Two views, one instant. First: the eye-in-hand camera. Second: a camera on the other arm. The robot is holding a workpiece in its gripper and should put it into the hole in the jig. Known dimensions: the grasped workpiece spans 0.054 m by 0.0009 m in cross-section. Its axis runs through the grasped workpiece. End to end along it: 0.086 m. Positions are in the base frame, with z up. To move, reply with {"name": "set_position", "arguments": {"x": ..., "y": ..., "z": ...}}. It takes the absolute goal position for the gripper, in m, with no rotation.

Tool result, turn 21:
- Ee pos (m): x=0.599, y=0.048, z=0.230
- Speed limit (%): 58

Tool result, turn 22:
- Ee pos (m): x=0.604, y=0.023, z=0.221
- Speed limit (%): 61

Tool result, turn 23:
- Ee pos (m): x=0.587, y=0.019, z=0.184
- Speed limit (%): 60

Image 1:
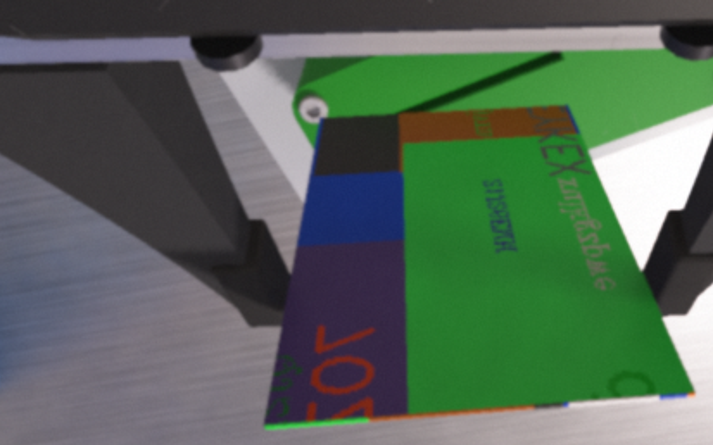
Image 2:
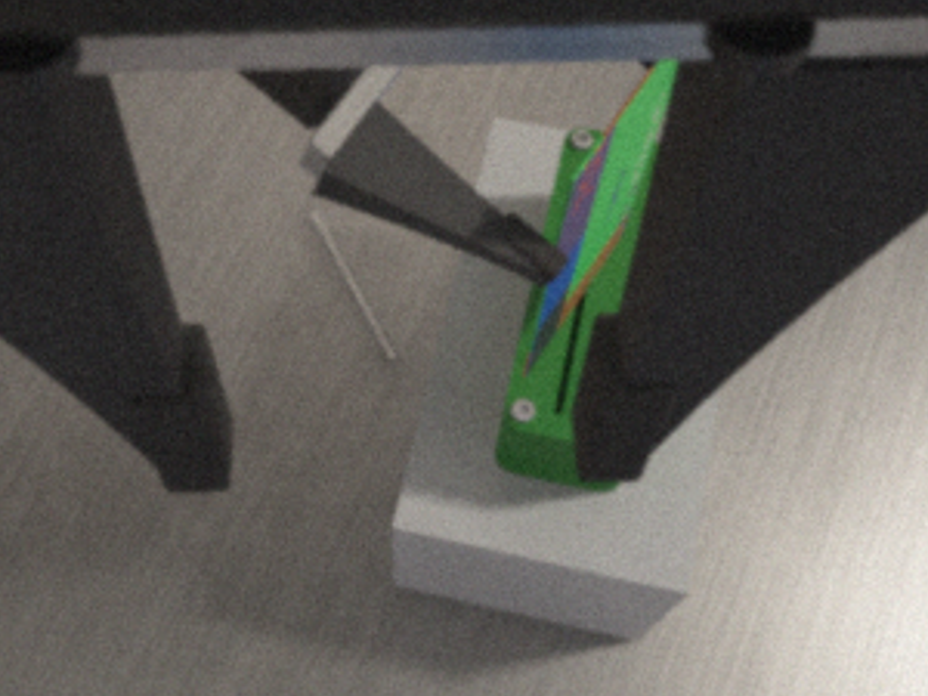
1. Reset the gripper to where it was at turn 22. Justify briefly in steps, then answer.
Now at x=0.587, y=0.019, z=0.184
Move by x=0.017, y=0.004, z=0.037
x: 0.587 + 0.017 = 0.604
y: 0.019 + 0.004 = 0.023
z: 0.184 + 0.037 = 0.221
=> {"name": "set_position", "arguments": {"x": 0.604, "y": 0.023, "z": 0.221}}

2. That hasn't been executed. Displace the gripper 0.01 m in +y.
{"name": "set_position", "arguments": {"x": 0.587, "y": 0.029, "z": 0.184}}
